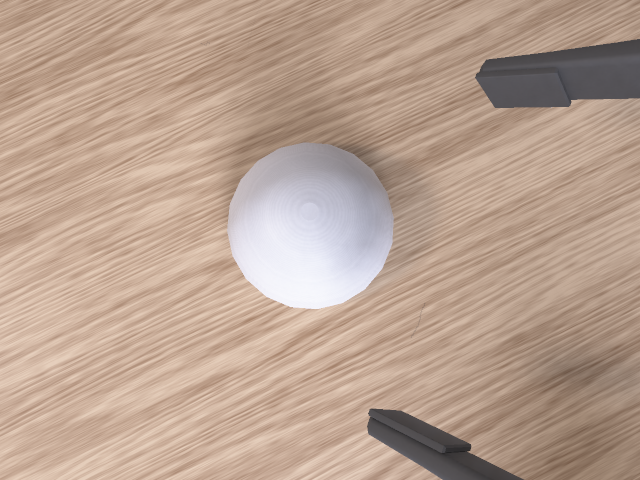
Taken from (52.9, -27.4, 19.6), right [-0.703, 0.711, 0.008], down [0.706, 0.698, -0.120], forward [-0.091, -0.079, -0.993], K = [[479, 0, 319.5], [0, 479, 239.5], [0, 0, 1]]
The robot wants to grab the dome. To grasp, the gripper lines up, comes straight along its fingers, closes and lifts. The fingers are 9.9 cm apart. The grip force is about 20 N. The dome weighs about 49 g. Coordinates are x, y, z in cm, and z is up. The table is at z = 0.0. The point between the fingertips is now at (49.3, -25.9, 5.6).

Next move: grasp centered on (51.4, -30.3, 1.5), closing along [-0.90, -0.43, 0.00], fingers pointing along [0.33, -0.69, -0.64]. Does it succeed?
Yes
